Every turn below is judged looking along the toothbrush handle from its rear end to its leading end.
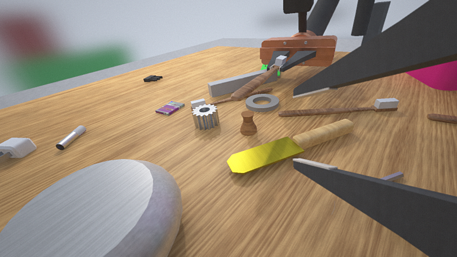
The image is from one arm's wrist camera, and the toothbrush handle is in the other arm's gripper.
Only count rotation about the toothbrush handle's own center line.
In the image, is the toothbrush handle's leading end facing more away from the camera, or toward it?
toward
